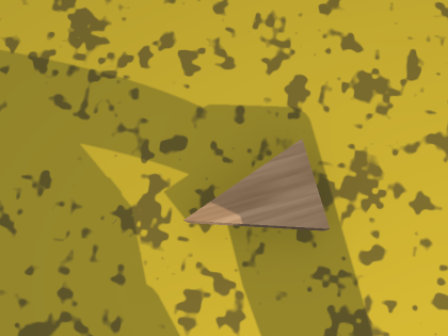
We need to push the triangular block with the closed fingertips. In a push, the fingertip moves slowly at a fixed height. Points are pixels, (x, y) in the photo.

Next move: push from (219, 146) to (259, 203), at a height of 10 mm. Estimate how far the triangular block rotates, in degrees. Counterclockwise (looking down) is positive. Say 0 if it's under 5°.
29
